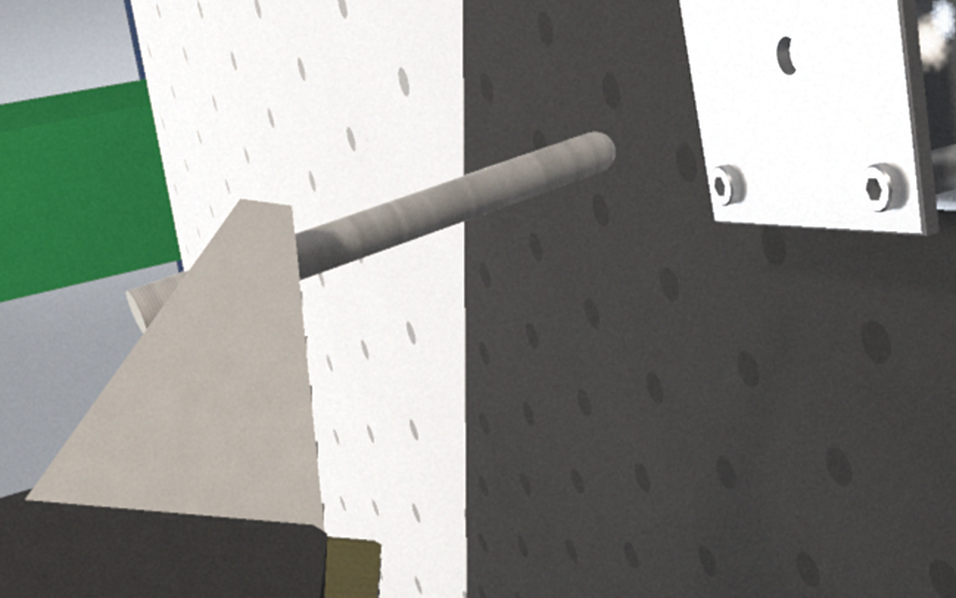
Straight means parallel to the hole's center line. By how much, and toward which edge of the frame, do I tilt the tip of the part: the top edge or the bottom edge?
5.2° toward the bottom edge

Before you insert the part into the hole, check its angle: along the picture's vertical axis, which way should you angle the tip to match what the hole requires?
Down

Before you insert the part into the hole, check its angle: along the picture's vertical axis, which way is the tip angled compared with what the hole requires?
Up

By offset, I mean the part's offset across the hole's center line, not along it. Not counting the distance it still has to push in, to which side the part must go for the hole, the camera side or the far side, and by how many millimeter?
To the far side, 1.8 mm.

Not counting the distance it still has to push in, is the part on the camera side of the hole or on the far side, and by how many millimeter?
On the camera side, 1.8 mm.

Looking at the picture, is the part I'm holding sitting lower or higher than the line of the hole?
lower

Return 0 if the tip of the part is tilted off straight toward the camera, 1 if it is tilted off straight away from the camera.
1

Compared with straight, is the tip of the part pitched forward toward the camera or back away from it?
The tip is pitched back away from the camera.
